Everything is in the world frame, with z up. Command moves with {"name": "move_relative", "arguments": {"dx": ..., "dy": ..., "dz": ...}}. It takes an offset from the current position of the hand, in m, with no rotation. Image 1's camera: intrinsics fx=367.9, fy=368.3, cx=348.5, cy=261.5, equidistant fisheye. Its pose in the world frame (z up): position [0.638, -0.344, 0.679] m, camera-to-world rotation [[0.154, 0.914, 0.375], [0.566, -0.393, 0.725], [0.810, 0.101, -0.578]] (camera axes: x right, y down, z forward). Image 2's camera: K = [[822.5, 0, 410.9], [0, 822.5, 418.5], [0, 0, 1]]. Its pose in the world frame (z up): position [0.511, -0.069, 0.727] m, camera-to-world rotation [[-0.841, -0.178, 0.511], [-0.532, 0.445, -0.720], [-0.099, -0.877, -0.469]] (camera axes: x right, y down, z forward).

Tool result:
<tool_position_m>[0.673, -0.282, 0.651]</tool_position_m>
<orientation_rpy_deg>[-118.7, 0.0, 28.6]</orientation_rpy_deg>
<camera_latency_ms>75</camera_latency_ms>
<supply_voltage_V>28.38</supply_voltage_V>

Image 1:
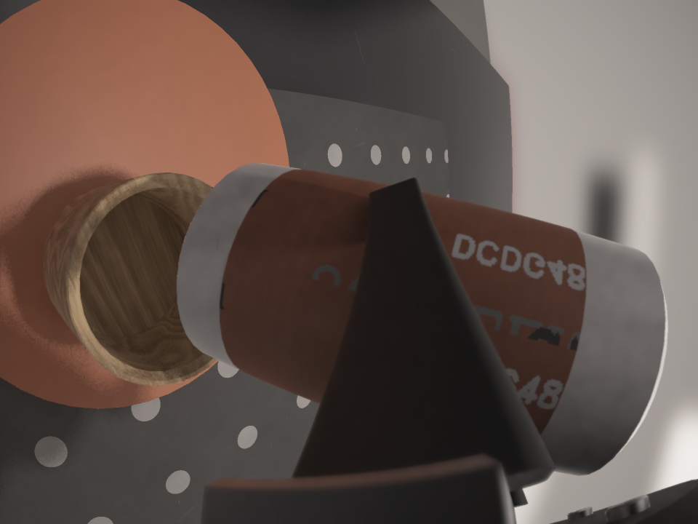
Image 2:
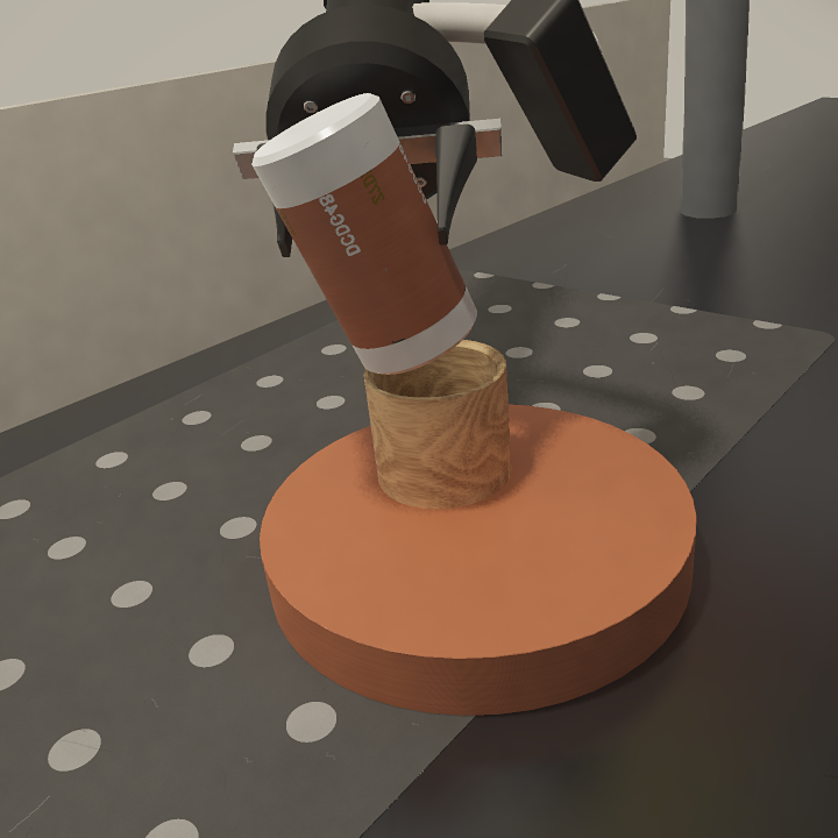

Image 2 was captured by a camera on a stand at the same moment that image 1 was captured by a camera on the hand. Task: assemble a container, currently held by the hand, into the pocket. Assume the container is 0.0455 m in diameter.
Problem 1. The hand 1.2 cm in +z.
{"name": "move_relative", "arguments": {"dx": 0.000, "dy": 0.000, "dz": 0.012}}
